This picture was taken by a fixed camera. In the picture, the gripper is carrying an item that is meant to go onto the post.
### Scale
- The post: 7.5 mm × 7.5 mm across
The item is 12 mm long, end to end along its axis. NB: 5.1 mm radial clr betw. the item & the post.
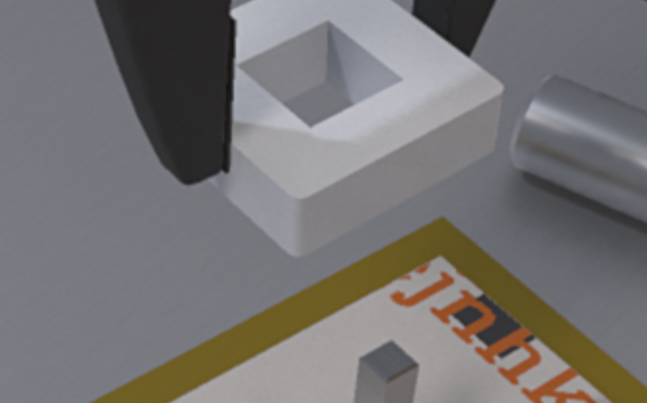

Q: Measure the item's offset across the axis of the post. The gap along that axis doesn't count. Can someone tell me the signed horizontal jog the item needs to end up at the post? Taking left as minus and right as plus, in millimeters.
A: +16.0 mm

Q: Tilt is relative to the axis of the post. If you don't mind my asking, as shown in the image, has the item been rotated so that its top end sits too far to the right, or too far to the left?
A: Its top end sits 2° too far to the left.

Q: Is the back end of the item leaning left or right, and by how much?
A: Left, 2°

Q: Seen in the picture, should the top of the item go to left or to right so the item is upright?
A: right

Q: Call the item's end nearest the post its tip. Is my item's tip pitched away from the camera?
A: Yes.

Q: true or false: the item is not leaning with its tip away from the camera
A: false

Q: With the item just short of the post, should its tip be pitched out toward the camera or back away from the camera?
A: Out toward the camera

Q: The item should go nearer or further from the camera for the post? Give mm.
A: Nearer, 4.5 mm.
